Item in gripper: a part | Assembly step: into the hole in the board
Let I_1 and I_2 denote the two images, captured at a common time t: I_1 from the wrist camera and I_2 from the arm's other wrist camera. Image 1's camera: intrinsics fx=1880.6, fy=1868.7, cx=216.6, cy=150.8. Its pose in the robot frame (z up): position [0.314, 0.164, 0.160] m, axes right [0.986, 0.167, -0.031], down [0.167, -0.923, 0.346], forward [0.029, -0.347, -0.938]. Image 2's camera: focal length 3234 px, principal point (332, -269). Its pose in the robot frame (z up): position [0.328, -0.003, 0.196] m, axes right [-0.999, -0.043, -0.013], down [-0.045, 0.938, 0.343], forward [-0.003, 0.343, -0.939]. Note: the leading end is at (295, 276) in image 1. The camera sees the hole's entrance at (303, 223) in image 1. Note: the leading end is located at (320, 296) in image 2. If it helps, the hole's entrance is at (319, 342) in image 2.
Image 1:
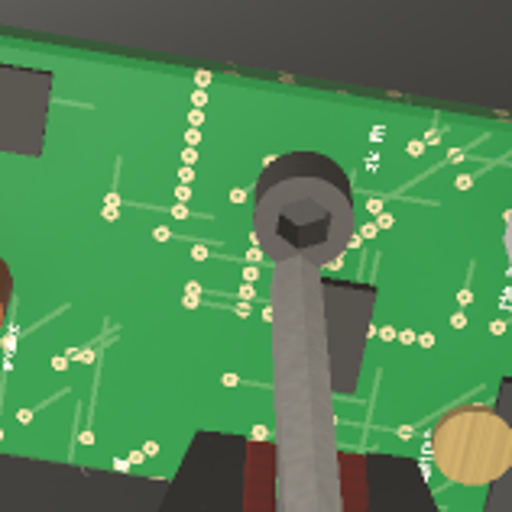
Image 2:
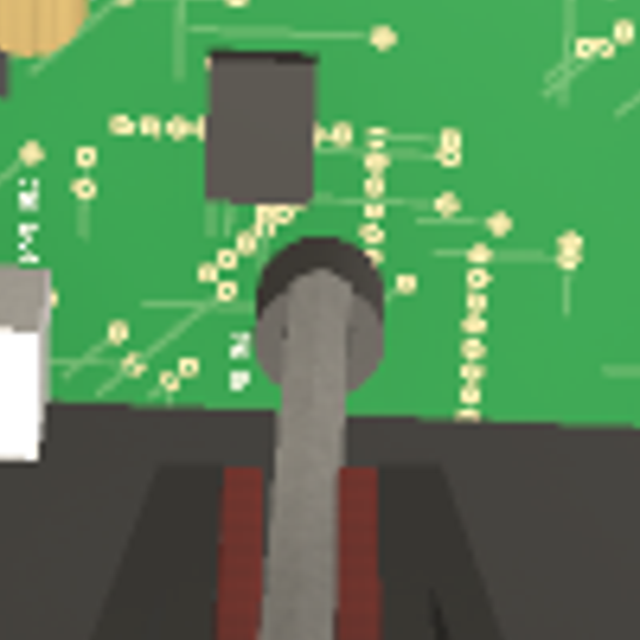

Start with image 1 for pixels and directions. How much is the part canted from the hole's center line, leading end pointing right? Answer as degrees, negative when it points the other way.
-1
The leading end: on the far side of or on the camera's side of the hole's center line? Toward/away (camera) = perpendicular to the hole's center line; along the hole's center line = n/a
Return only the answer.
Far side
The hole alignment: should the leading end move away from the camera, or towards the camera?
Towards
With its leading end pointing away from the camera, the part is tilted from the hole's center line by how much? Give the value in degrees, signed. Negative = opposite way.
-1
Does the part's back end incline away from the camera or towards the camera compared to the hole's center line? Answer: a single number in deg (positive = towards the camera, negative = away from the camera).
-1
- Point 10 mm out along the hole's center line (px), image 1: (305, 272)
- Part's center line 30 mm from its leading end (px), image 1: (306, 459)
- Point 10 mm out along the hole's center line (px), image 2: (316, 427)
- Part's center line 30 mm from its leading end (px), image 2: (301, 572)
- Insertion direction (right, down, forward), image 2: [0.01, -0.34, 0.94]
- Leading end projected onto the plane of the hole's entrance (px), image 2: (321, 283)
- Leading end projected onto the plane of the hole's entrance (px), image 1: (295, 269)
